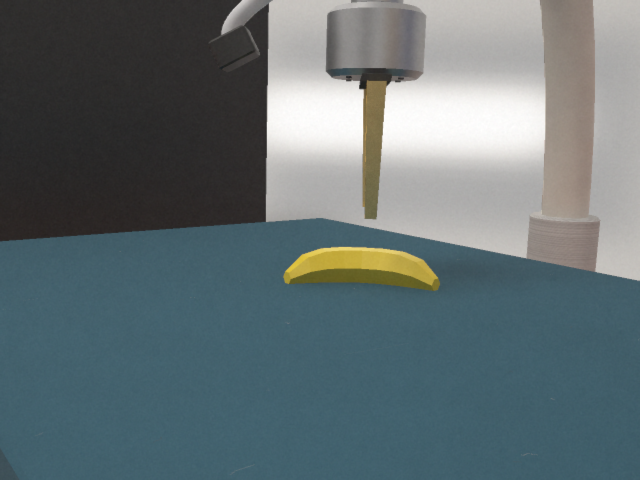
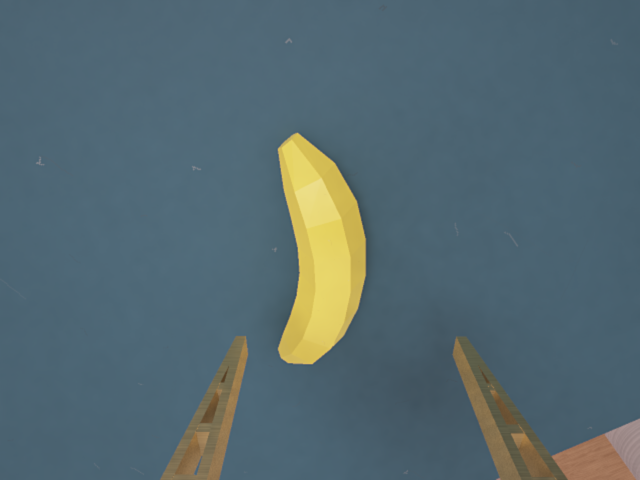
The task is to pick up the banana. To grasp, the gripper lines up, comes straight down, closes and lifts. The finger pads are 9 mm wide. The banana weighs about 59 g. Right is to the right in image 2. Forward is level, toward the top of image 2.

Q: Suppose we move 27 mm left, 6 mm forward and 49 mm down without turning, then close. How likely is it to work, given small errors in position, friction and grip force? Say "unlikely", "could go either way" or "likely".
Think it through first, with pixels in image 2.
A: Open fingertips: (208, 266) and (371, 266)
Their height above the table: 9 mm
Way in: clear.
The fingers overlap it by 18 mm from their tips.
Width at the pads: 31 mm
Once gripped, the pads press on it about 5° from head-on.
Weight: about 59 g
Center of mass: (321, 272), 5 mm horizontally from the middle of where it's gripped
The pads can hold that.
Answer: likely
